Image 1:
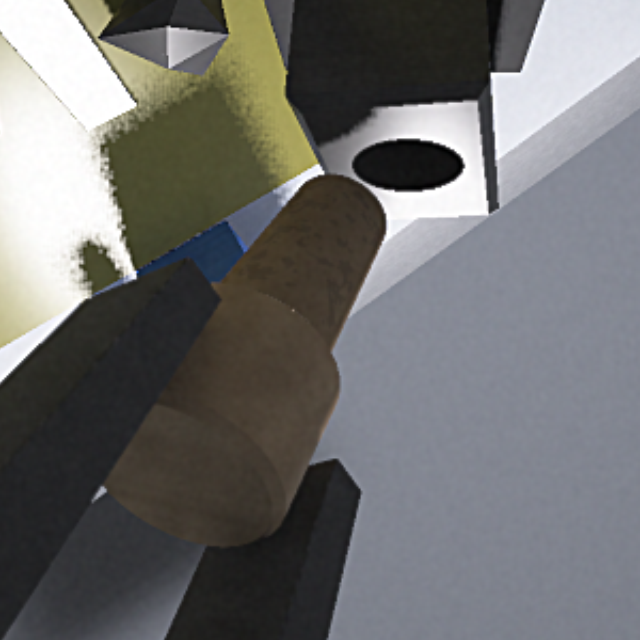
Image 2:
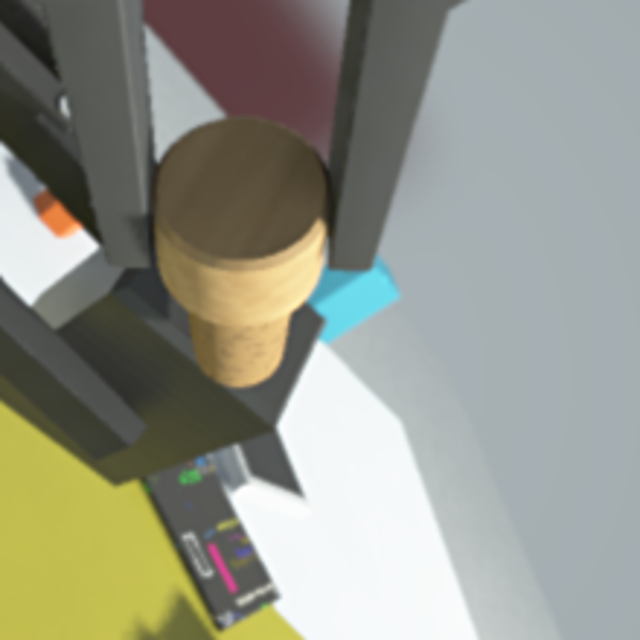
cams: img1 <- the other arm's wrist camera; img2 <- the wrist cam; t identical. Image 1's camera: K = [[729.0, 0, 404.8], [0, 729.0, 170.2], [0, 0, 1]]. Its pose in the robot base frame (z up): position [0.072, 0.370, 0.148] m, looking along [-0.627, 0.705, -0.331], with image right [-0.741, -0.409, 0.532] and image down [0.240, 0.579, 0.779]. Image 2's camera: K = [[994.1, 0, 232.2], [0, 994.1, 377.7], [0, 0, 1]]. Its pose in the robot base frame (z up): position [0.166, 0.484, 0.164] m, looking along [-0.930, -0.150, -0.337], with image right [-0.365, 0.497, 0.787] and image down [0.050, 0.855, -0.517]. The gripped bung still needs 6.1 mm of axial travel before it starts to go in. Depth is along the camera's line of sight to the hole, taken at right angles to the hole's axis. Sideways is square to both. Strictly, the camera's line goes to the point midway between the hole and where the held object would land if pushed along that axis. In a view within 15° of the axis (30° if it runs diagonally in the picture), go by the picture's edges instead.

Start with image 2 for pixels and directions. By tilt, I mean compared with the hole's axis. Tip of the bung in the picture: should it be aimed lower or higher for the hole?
higher
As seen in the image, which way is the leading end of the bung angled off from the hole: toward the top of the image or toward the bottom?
bottom
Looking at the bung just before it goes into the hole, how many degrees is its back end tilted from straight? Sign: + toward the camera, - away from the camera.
+27°
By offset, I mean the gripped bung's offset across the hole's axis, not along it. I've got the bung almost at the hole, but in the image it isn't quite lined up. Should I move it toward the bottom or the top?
top
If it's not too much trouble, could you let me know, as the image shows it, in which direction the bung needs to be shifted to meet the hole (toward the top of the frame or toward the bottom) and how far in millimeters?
Toward the top of the frame, 7.6 mm
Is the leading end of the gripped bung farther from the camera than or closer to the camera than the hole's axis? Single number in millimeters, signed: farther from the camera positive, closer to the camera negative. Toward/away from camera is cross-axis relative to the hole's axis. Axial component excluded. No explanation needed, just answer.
-8.2
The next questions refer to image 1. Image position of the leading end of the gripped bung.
[340, 216]
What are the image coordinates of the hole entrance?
[408, 167]
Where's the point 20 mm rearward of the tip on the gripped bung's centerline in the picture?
[285, 302]
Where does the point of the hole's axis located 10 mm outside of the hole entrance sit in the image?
[408, 229]
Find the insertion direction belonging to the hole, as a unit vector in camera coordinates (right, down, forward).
[0.01, -0.88, 0.47]
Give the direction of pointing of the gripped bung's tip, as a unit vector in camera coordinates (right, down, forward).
[0.27, -0.49, 0.83]
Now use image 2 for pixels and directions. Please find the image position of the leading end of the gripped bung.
[238, 345]
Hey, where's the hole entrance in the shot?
[229, 299]
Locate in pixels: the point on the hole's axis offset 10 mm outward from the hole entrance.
[263, 280]
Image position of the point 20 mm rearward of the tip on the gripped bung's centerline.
[239, 288]
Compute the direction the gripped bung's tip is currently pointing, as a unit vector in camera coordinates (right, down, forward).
[0.00, 0.38, 0.92]
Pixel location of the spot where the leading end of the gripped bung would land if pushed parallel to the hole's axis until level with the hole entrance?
[218, 355]
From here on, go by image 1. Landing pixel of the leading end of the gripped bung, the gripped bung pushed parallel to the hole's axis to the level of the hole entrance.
[341, 180]
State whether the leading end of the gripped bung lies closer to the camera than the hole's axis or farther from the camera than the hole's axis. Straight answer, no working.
farther
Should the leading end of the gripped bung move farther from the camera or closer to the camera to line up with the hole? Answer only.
closer
